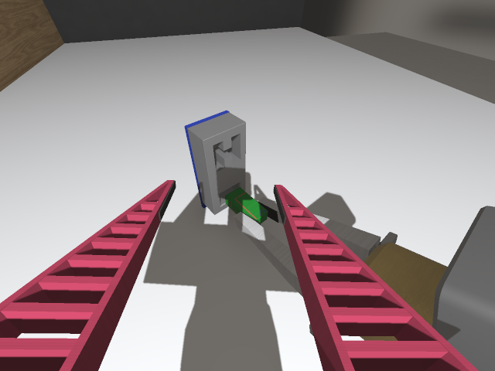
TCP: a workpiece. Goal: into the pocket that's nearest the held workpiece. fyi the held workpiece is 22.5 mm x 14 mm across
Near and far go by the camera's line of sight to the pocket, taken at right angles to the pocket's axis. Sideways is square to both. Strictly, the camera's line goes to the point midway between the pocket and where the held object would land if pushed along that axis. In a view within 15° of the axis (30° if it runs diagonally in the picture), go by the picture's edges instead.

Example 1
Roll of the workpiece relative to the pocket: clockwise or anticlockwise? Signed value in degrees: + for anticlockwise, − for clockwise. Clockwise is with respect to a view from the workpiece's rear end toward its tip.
0
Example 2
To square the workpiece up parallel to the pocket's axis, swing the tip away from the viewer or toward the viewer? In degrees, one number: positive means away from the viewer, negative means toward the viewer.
0
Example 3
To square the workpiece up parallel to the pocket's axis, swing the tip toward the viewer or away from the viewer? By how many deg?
0 degrees
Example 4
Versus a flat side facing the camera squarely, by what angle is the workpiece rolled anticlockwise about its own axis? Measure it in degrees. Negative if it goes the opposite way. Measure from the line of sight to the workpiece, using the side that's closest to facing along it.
-28
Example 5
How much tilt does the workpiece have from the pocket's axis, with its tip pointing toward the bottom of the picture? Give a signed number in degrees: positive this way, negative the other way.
0
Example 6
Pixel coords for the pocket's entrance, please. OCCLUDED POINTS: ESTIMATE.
(230, 194)
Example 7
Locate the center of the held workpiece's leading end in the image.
(232, 194)
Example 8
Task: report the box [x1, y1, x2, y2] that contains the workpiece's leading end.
[225, 187, 239, 202]
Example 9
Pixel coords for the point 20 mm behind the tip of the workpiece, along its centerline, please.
(242, 204)
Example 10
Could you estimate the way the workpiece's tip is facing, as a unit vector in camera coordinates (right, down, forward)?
[-0.63, -0.55, 0.55]
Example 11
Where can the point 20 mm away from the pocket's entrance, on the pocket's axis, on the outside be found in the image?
(241, 204)
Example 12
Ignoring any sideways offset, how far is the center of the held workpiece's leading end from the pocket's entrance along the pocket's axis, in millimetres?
2.2 mm
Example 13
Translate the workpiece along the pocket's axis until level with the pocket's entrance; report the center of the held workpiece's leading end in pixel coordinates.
(231, 193)
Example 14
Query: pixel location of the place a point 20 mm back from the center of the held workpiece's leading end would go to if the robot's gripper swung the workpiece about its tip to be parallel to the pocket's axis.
(242, 204)
